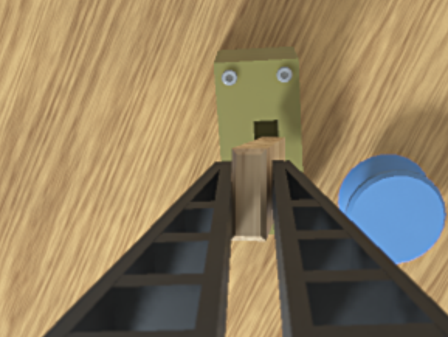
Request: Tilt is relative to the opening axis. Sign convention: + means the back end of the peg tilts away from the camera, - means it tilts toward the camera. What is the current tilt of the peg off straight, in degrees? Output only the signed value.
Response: -18
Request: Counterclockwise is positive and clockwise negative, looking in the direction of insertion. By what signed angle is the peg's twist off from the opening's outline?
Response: -3°
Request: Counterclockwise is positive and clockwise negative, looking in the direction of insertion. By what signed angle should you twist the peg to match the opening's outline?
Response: +3°
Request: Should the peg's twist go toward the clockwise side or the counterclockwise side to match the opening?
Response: counterclockwise
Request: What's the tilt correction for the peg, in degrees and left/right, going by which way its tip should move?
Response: 5° left
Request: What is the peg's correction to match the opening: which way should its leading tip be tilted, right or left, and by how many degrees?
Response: Left, 5 degrees
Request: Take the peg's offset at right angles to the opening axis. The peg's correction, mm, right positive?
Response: -1.9 mm
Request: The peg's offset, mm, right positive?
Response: 1.9 mm
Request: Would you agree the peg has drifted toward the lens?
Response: No
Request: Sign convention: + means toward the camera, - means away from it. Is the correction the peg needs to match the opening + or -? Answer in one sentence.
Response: The correction is +.
